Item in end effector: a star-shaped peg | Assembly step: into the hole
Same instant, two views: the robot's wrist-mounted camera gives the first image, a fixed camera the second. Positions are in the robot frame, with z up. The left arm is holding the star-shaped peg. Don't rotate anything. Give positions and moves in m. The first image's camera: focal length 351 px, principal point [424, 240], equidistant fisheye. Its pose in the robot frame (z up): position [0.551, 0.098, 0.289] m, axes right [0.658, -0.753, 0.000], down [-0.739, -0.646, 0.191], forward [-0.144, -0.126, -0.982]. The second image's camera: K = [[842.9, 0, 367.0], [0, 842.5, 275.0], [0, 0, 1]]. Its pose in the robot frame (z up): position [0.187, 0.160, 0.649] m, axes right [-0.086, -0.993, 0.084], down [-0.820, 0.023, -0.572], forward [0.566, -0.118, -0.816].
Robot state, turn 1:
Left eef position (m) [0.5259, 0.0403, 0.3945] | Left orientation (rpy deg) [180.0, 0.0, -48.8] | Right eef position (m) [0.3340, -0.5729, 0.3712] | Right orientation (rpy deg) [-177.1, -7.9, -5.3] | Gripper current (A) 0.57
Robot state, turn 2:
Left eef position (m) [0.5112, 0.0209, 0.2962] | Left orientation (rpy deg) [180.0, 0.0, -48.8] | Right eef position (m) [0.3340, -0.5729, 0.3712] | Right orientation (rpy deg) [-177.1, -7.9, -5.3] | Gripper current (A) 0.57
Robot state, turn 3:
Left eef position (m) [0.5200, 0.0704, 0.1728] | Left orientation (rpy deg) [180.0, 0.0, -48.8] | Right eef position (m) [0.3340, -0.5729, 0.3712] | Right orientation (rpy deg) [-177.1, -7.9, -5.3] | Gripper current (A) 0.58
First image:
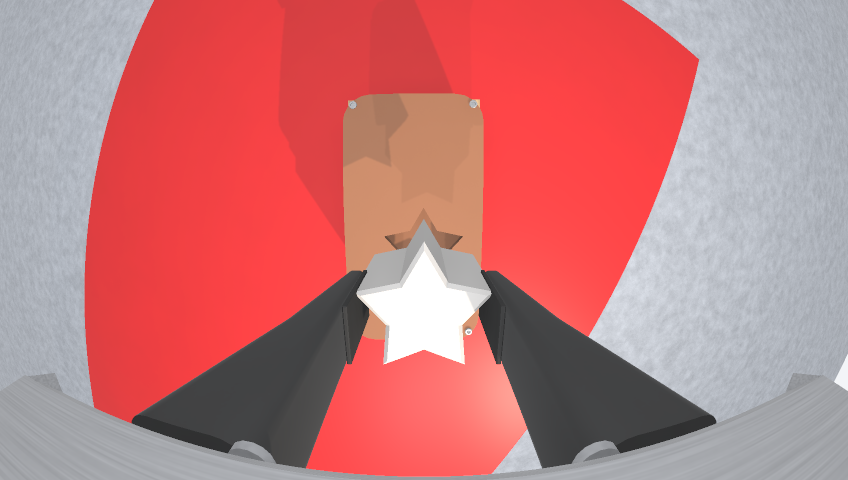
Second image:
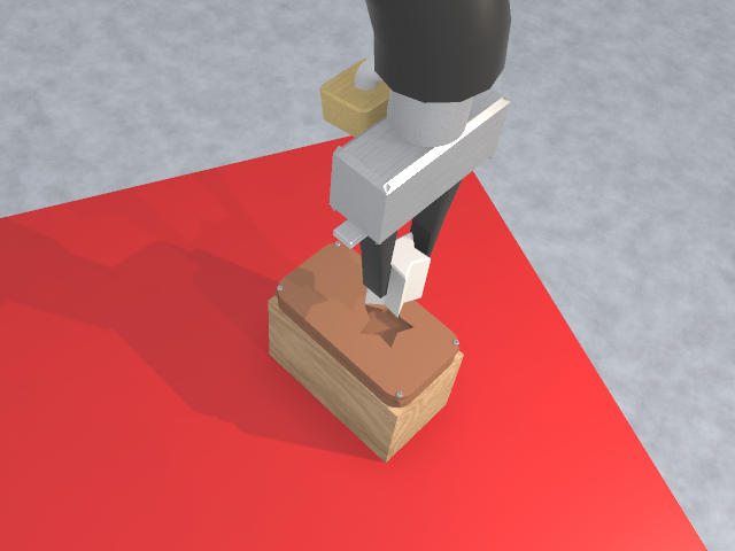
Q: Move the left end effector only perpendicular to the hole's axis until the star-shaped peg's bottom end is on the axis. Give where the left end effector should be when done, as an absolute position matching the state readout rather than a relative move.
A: [0.5199, 0.0705, 0.1728]
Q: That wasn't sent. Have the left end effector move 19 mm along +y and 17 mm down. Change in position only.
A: [0.0000, 0.0190, -0.0170]
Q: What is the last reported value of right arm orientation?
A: [-177.1, -7.9, -5.3]
